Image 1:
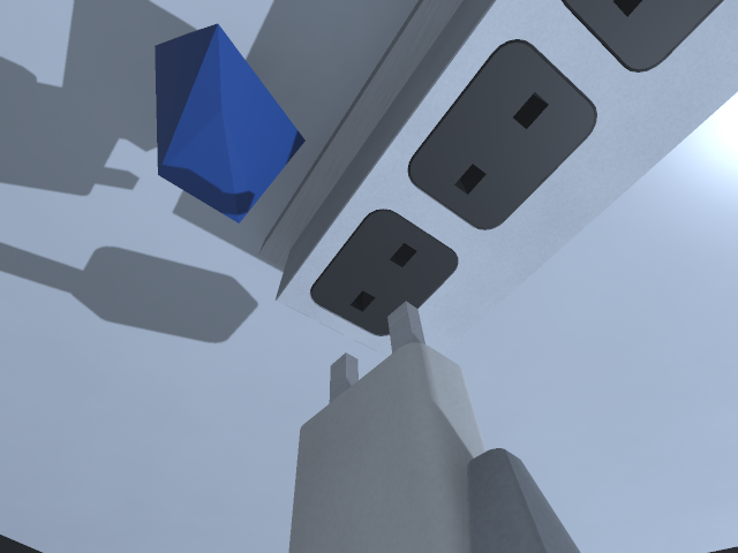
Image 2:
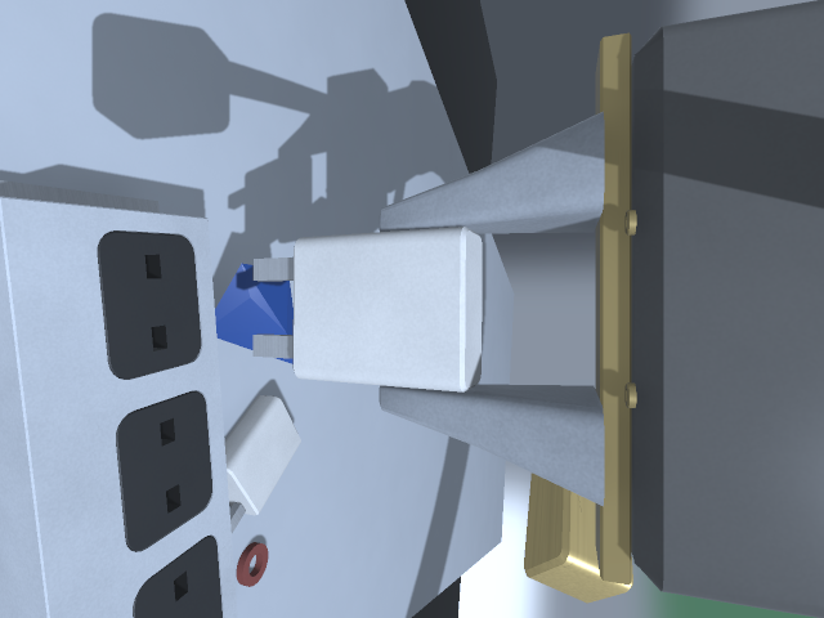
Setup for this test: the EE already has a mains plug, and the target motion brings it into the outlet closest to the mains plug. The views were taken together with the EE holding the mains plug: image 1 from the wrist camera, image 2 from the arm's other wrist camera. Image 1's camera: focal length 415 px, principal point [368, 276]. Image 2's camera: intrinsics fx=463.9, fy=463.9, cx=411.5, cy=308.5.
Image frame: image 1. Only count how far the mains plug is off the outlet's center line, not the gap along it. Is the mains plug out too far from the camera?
No
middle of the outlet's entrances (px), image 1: [382, 279]
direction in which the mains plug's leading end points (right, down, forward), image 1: [-0.05, -0.60, 0.80]
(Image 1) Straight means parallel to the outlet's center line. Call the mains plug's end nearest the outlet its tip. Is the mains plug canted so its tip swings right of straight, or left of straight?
Left
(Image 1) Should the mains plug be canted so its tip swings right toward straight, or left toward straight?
Right
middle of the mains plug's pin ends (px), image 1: [371, 337]
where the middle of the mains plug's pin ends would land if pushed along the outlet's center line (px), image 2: [172, 307]
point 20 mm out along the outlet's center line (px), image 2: [207, 302]
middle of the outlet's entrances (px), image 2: [156, 302]
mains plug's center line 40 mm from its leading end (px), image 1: [384, 502]
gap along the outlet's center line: 32.4 mm
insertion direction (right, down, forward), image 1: [0.00, -0.57, 0.82]
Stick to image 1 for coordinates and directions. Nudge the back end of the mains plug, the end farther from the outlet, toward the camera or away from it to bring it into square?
Toward the camera
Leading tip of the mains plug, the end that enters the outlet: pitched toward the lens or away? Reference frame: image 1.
Toward the lens
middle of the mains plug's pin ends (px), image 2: [256, 307]
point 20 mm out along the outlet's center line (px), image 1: [384, 320]
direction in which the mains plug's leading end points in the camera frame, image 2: [-0.92, -0.01, 0.40]
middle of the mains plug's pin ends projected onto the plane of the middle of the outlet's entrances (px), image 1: [370, 266]
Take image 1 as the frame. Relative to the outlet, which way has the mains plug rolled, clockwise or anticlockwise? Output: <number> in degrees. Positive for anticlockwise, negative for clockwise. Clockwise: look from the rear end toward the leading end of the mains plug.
-6
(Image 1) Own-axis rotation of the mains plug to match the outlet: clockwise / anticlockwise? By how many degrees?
anticlockwise, 6 degrees
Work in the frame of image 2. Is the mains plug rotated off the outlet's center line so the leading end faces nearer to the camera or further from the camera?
further
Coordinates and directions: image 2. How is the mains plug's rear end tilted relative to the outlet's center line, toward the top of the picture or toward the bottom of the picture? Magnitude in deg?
0 degrees
